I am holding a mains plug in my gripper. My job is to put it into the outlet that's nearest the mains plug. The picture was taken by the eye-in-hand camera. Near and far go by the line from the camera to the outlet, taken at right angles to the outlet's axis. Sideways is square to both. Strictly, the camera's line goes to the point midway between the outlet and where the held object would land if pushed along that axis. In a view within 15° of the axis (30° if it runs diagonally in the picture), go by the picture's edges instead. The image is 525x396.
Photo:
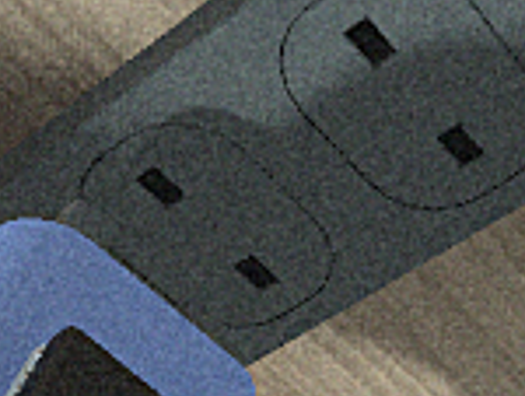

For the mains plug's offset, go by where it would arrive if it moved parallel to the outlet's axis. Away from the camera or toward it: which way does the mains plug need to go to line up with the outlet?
away
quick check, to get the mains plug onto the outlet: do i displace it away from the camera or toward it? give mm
away from the camera, 6 mm
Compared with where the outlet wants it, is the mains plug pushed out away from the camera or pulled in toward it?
Pulled in
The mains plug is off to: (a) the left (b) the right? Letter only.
a
